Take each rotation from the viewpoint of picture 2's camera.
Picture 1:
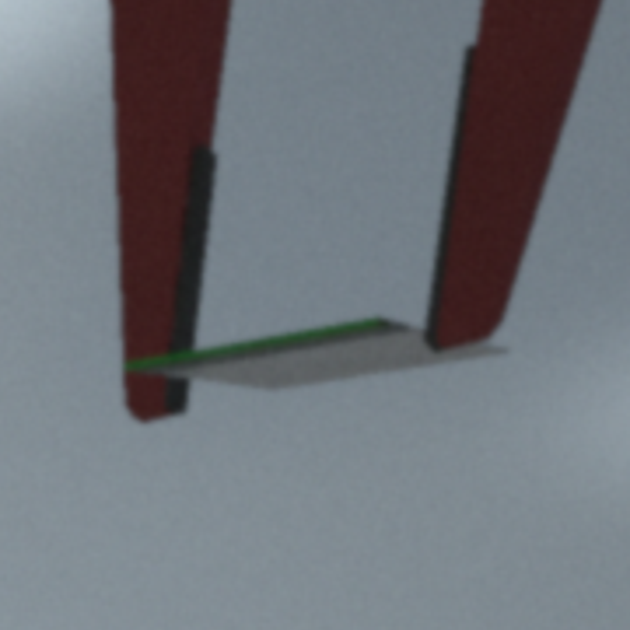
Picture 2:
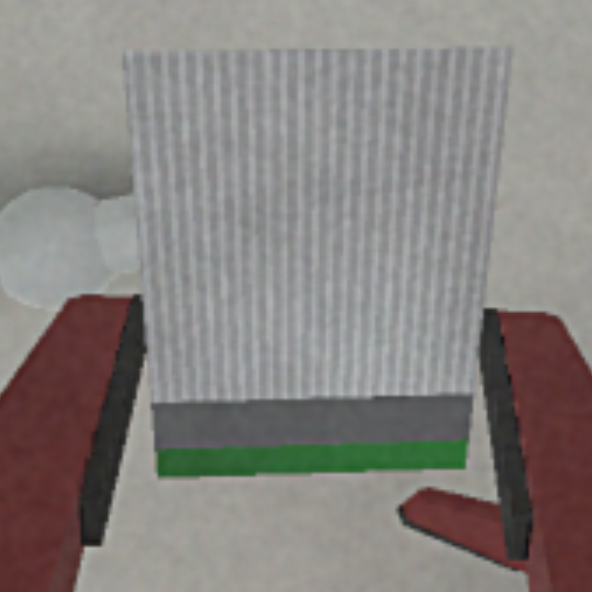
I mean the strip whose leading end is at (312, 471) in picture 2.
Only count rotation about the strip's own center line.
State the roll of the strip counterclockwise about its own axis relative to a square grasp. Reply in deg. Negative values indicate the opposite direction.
5
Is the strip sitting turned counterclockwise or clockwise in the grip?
counterclockwise
